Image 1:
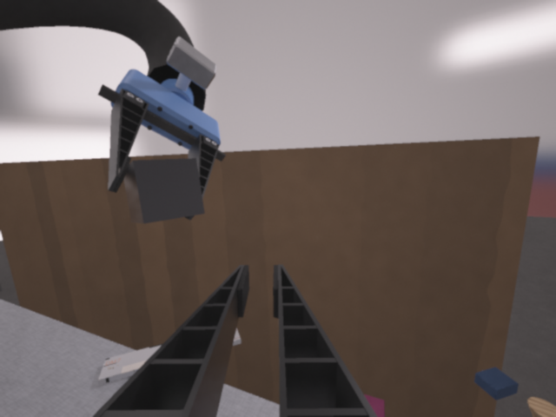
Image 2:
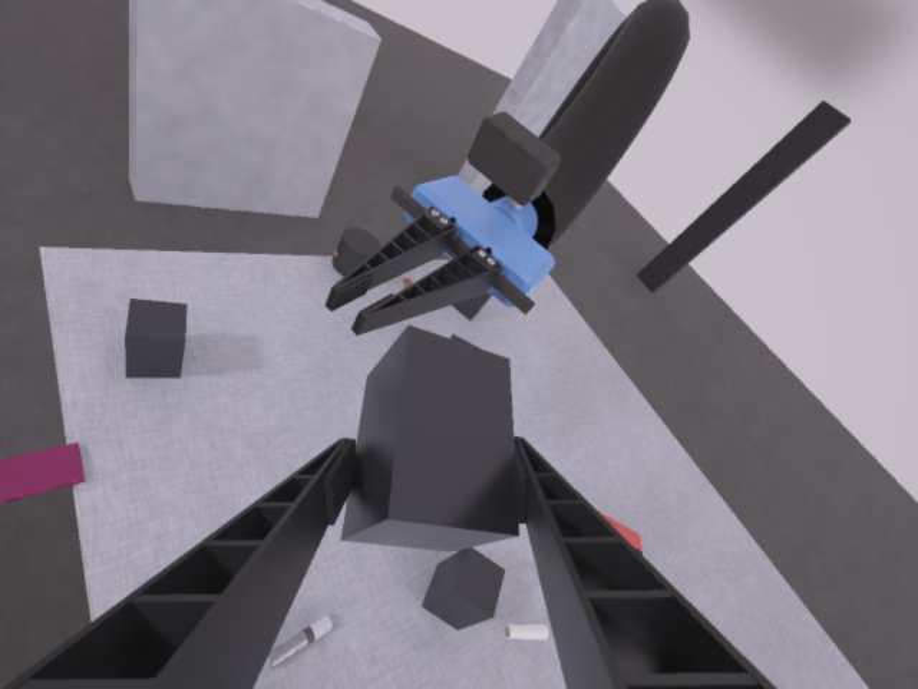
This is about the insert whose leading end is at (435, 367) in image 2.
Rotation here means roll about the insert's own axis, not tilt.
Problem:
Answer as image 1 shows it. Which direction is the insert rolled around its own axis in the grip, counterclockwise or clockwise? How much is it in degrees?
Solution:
30 deg counterclockwise

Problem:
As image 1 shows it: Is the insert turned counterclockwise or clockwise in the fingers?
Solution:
counterclockwise

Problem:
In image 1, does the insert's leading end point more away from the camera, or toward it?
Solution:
toward

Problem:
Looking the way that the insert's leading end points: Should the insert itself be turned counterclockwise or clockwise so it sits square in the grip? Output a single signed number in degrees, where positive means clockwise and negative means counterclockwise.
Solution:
-30
